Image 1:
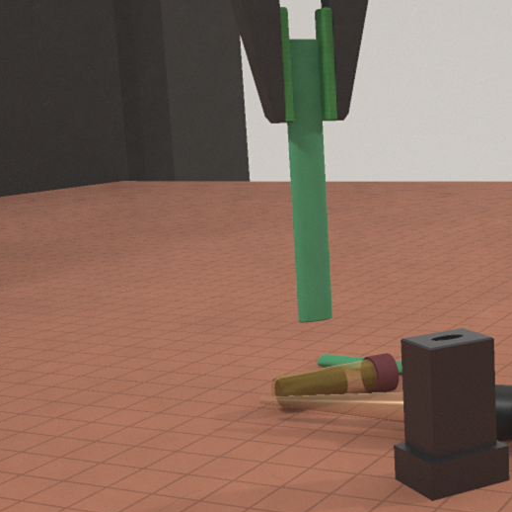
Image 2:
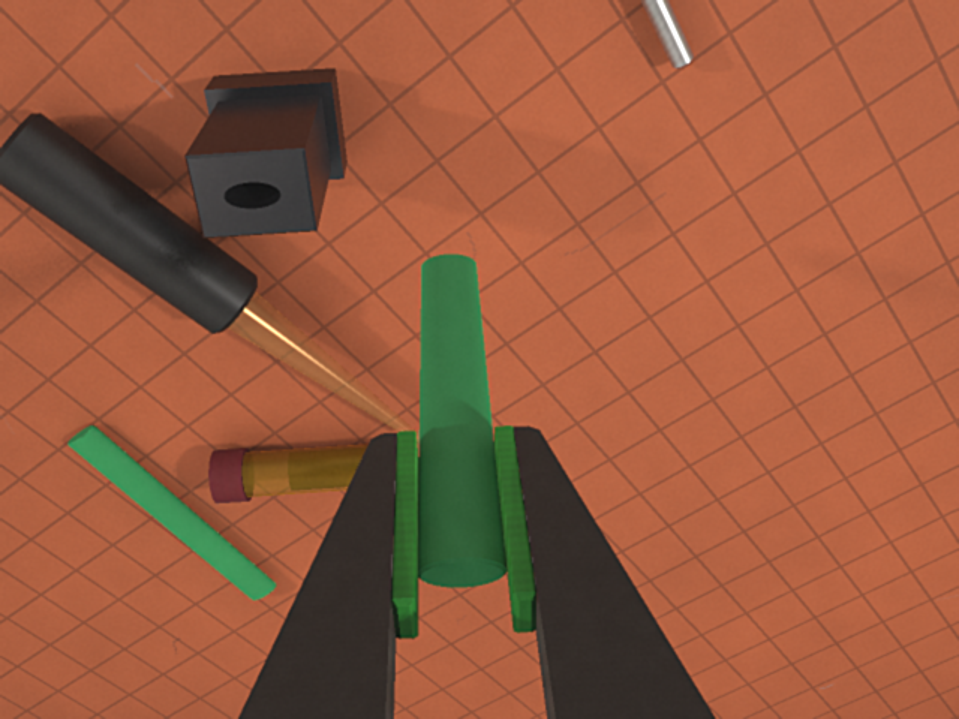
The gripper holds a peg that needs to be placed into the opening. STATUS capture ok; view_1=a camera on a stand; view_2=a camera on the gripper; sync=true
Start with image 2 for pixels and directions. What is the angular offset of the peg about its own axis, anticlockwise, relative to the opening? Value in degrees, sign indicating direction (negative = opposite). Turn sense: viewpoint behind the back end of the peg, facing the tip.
-1
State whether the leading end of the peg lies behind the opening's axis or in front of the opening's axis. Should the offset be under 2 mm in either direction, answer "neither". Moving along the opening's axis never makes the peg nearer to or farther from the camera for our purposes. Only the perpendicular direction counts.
Behind
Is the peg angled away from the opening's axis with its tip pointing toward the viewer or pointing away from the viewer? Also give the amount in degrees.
0°
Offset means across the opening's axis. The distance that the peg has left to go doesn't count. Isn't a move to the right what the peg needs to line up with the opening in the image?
No
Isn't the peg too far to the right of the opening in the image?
Yes
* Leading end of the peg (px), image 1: (315, 320)
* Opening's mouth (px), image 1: (447, 337)
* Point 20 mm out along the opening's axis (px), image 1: (444, 252)
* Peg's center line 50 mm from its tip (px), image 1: (303, 94)
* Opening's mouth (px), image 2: (252, 195)
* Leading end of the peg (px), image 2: (448, 264)
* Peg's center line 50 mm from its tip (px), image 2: (458, 490)
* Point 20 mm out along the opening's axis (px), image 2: (228, 256)
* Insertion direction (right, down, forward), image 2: [-0.03, -0.55, 0.83]
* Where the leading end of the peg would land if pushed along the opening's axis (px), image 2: (447, 245)
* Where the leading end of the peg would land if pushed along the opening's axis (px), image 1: (317, 348)
